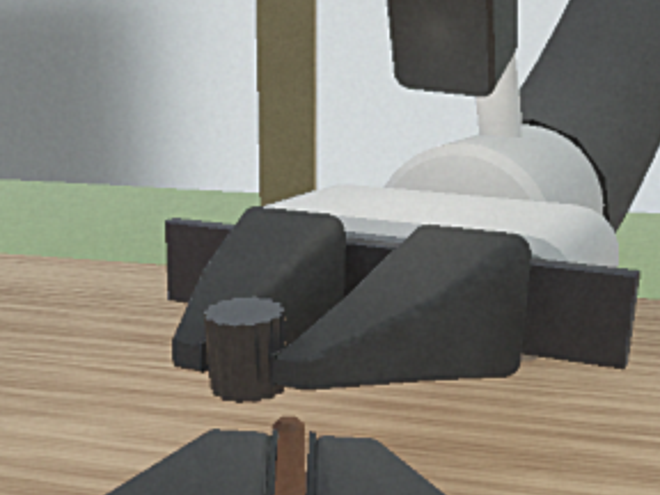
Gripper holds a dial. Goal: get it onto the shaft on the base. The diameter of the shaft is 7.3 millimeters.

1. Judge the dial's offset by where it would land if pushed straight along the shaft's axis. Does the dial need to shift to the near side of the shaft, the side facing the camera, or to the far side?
far
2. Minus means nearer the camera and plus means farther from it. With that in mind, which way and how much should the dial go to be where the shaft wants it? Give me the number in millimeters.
+4 mm
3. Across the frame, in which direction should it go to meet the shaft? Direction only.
right
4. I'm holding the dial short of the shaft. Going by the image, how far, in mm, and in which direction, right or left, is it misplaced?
8 mm, left
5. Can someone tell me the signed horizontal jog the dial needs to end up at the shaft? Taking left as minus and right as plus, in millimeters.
+8 mm
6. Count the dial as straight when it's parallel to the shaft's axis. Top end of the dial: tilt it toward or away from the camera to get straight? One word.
away
